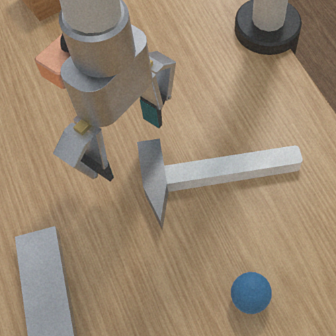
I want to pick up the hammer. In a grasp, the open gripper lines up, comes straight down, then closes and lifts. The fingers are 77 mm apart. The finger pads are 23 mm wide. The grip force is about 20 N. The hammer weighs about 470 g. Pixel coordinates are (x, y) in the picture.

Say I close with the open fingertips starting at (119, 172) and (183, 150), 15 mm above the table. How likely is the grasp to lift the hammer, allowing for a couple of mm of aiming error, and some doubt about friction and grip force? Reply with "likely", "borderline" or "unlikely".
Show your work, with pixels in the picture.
Way in: clear.
The fingers overlap it by 12 mm from their tips.
Width at the pads: 31 mm
Once gripped, the pads press on it head-on.
Weight: about 470 g
Center of mass: (161, 175), 22 mm horizontally from the middle of where it's gripped
The pads can hold that.
Answer: likely
